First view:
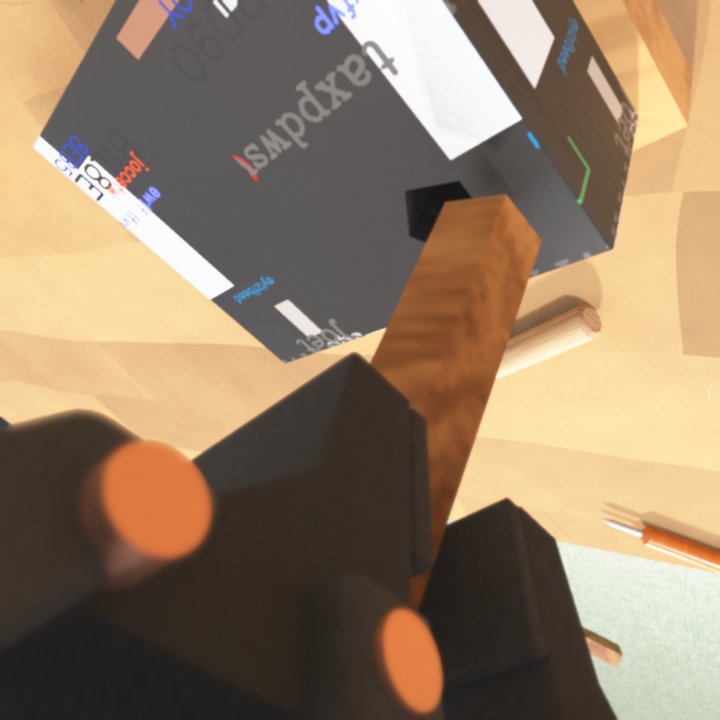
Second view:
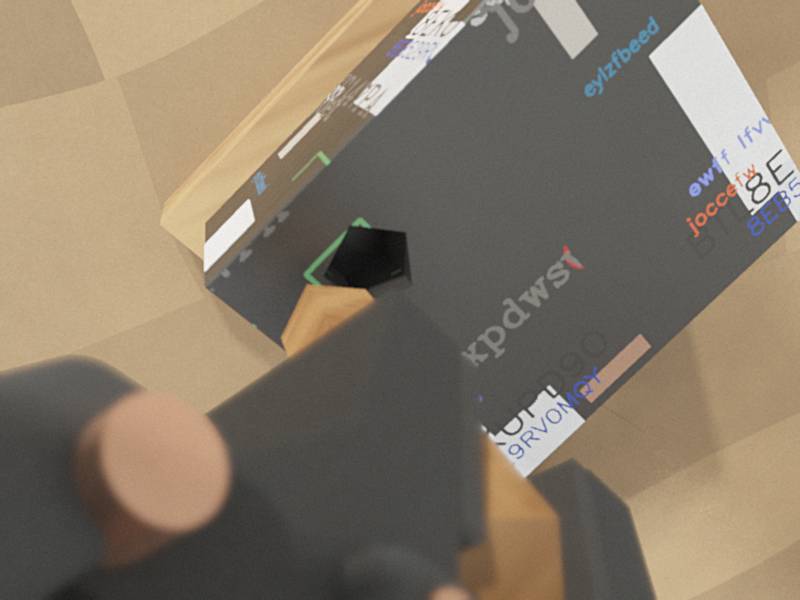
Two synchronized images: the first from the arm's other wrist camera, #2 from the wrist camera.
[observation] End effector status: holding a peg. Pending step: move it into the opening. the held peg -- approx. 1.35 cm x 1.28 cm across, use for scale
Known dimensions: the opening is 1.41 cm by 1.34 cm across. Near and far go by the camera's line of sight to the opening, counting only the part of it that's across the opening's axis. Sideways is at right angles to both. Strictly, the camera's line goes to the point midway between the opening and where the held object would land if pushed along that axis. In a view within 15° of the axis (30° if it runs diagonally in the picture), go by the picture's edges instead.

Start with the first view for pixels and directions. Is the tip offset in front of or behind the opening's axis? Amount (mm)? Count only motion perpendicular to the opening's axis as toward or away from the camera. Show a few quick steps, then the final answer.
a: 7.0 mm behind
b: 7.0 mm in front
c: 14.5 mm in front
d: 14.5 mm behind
The first view: tip at [488, 232], opening at [444, 219]
The second view: tip at [330, 326], opening at [371, 266]
Let g be the gap along the axis, d the offset away from the first view's camera, and s the offset to the right in the first view
s ≈ 6.4 mm
In the first view it looks -0.6 mm out along the axis: 0.66 g + 0.75 d - 0.04 s = -0.6
In the second view it looks 3.8 mm out along the axis: 0.38 g - 0.69 d - 0.61 s = 3.8
Solving: g = 7.5 mm, d = -7.0 mm
Final answer: b
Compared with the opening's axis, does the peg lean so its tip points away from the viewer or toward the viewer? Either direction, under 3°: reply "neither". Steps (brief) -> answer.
If it were straight, the peg would be seen about 41° from end-on
It's seen about 46° from end-on
Its tail end leans 46 - 41 = 5° away from the viewer, so its tip points toward the viewer
Final answer: toward
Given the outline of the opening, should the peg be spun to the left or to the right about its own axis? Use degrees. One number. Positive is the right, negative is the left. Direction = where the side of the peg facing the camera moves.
0
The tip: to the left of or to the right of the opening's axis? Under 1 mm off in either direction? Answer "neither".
right
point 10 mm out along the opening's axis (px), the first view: [425, 263]
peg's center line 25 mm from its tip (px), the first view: [426, 384]
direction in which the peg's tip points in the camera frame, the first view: [0.38, -0.79, 0.47]
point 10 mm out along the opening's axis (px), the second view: [386, 289]
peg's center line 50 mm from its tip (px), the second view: [457, 544]
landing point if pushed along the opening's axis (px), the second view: [322, 306]
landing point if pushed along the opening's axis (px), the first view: [500, 198]
